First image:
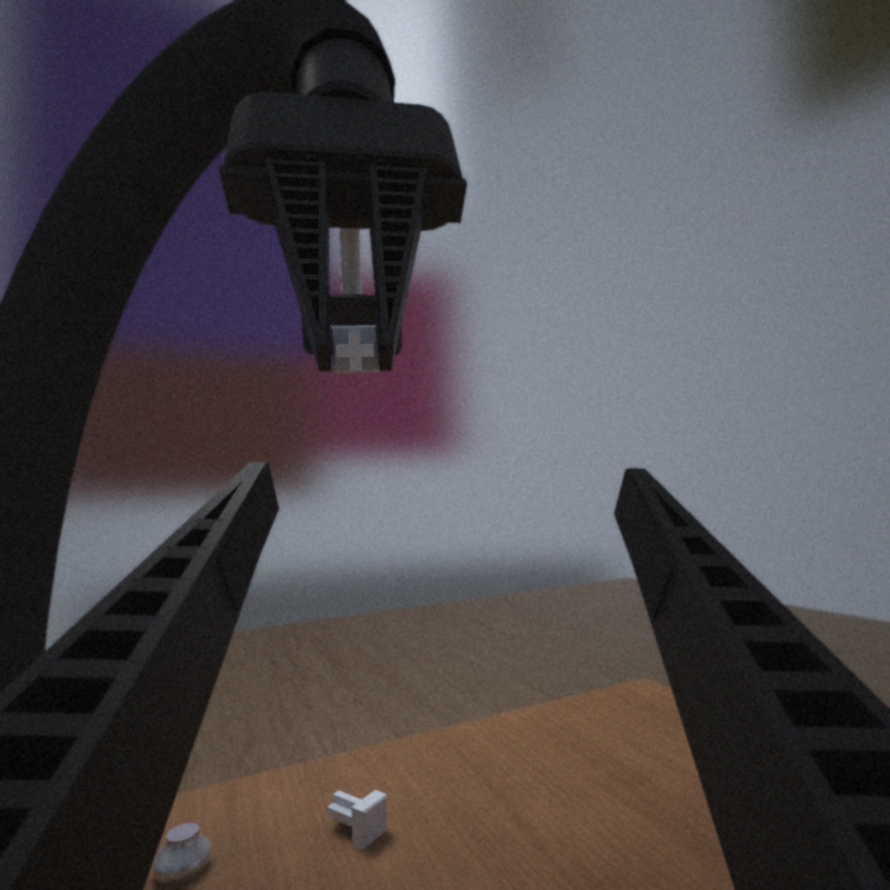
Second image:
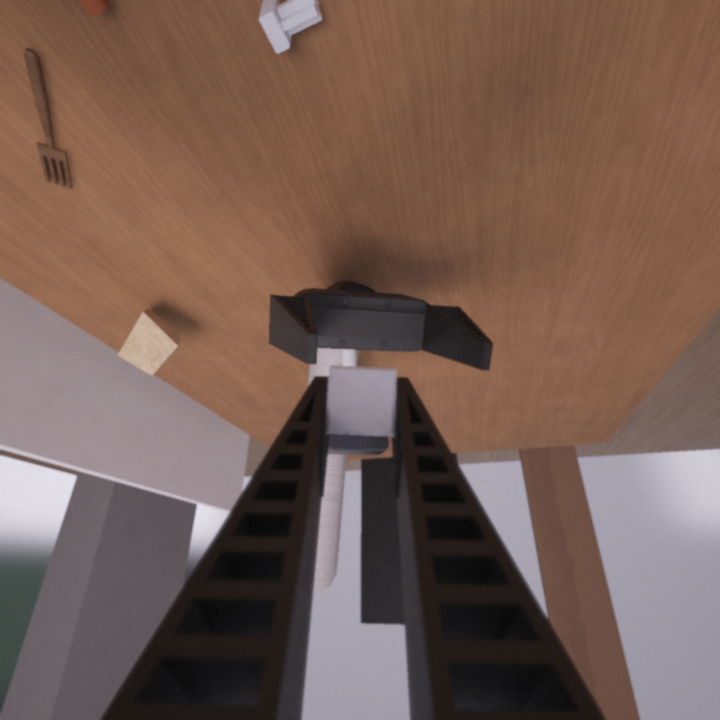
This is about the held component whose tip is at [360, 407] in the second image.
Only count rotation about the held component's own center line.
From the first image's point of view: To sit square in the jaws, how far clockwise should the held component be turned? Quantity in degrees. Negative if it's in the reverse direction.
1.5
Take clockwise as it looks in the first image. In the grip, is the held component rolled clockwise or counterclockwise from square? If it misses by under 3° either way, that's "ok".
ok
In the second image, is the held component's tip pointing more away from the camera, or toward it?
Away
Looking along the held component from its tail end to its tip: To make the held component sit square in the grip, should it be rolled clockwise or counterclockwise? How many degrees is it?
Counterclockwise, 1.5°
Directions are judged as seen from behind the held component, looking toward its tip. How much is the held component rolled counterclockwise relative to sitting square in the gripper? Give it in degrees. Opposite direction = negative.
-1.5
